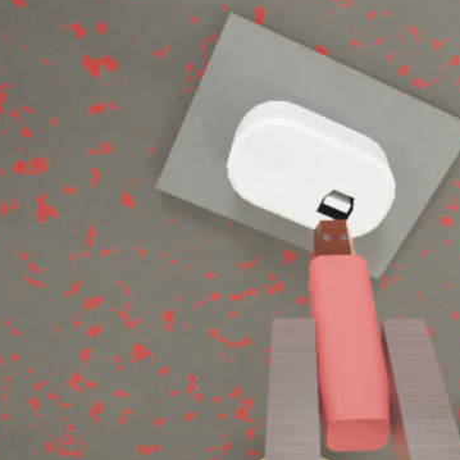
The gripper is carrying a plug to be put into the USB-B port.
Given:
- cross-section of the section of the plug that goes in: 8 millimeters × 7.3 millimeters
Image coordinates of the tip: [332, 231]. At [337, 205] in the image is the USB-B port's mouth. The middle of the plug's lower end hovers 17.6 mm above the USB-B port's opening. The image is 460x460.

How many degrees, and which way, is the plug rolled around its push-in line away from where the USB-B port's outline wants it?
25° counterclockwise.

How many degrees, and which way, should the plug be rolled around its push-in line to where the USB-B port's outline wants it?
25° clockwise.

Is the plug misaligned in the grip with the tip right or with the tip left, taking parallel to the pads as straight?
left

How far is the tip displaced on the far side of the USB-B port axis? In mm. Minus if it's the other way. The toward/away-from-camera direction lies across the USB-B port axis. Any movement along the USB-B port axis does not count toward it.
-3.7

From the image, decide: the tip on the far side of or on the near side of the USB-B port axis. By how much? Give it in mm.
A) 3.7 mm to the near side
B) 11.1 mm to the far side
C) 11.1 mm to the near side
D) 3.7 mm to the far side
A

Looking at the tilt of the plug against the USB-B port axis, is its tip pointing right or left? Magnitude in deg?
left, 1 deg

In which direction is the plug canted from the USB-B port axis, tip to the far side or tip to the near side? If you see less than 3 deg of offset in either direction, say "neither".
near side
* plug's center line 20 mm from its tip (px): [341, 304]
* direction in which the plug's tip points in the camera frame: [-0.04, -0.56, 0.83]
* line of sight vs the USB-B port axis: 29 deg
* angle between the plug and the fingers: 13 deg
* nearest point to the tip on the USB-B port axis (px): [342, 244]
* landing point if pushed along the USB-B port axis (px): [328, 193]
